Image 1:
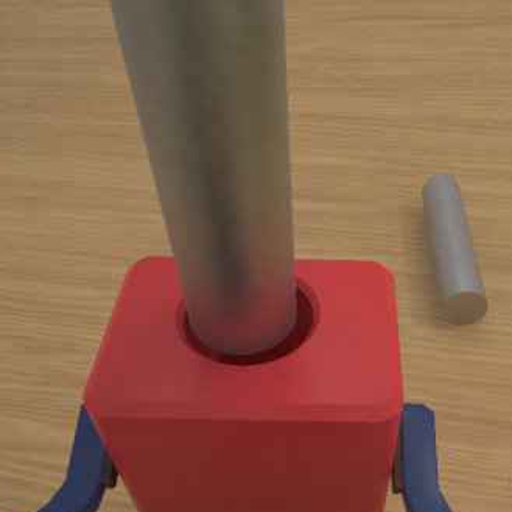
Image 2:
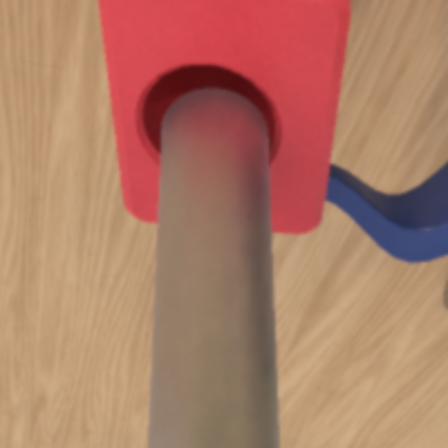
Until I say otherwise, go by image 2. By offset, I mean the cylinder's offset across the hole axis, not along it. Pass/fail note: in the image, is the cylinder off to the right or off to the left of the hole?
Off to the right
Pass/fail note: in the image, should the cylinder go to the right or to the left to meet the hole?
To the left
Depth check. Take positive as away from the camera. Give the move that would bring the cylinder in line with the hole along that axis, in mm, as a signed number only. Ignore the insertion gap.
-0.6
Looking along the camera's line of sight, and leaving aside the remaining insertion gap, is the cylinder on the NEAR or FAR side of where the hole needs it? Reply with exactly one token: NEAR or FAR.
FAR
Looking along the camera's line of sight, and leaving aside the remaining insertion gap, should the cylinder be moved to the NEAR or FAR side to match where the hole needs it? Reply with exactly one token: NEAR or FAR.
NEAR
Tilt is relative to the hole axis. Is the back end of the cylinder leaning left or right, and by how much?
Right, 3°
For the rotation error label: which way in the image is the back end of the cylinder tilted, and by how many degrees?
Right, 3°
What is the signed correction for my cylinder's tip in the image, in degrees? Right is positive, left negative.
3°
